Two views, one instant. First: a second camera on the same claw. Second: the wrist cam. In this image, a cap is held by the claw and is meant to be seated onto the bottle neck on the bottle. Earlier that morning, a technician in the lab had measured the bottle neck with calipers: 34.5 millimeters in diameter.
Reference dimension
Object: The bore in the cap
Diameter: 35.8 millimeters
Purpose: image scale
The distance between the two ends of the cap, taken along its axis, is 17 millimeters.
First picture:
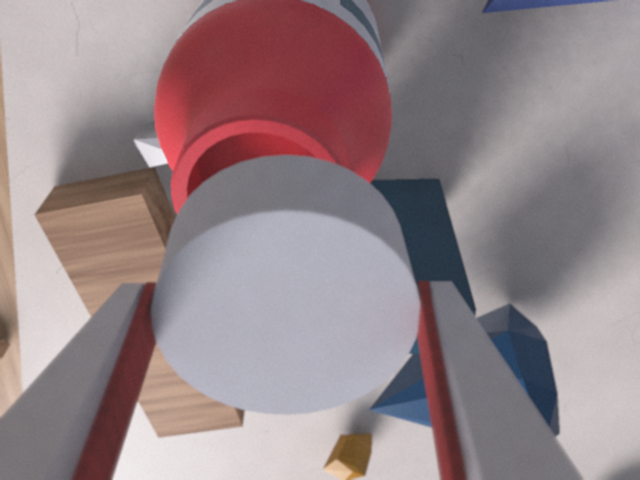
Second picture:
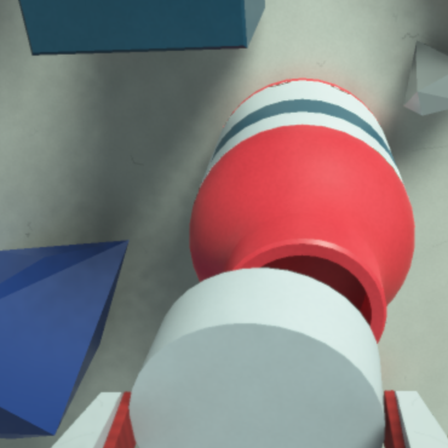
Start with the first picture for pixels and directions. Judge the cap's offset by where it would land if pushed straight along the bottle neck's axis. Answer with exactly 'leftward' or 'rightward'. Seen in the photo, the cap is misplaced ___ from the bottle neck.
rightward
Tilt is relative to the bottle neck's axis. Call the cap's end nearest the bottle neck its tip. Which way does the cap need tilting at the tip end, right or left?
Right
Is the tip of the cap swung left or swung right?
It's swung left.
